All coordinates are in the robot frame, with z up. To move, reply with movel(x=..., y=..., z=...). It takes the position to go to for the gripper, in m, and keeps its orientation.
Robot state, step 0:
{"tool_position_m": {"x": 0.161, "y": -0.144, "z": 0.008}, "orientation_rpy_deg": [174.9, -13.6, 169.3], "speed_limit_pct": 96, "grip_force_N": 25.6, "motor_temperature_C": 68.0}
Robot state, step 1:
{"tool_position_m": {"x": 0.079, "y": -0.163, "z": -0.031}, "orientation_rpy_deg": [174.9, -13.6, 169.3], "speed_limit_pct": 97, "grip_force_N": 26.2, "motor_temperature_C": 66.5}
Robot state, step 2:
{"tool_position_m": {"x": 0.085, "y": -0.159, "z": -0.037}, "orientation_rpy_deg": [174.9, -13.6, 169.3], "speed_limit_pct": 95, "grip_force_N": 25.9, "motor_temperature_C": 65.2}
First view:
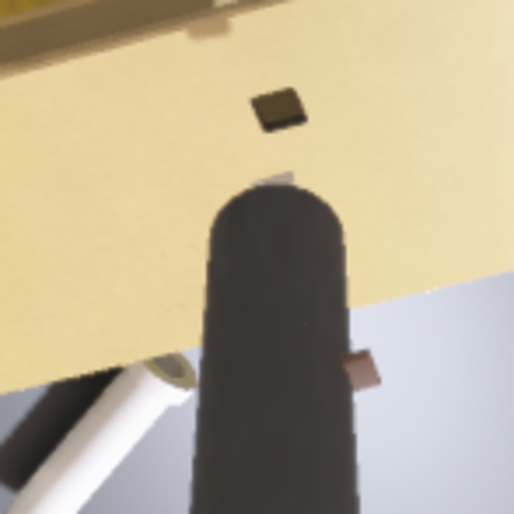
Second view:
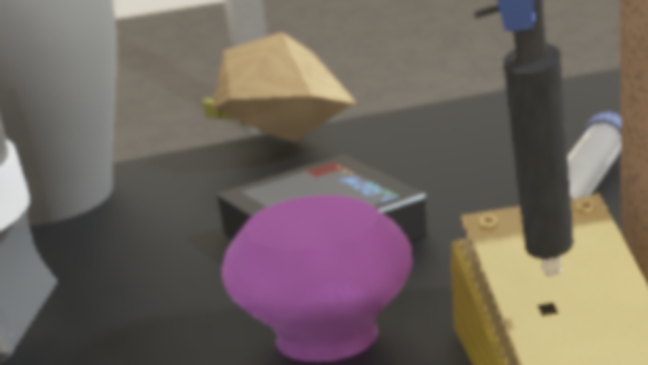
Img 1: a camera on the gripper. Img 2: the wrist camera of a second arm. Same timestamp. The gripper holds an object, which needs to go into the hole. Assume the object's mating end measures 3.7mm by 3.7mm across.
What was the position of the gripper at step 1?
{"x": 0.079, "y": -0.163, "z": -0.031}
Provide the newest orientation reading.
[174.9, -13.6, 169.3]
